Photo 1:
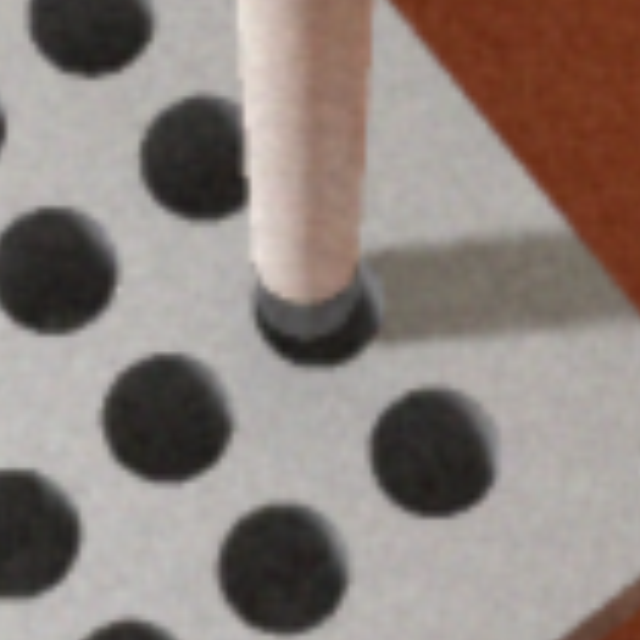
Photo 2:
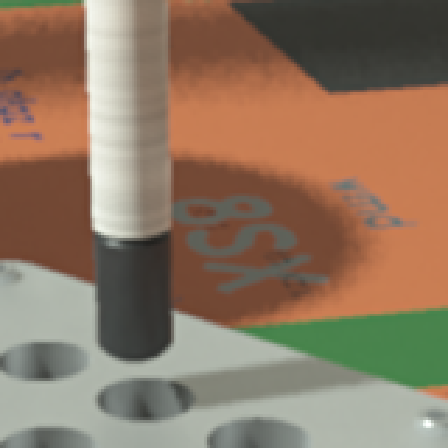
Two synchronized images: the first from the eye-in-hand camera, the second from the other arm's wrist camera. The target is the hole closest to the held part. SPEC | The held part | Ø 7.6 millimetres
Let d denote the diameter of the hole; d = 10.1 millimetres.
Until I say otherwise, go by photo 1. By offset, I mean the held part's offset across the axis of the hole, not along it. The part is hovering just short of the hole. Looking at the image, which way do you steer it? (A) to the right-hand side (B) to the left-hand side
A
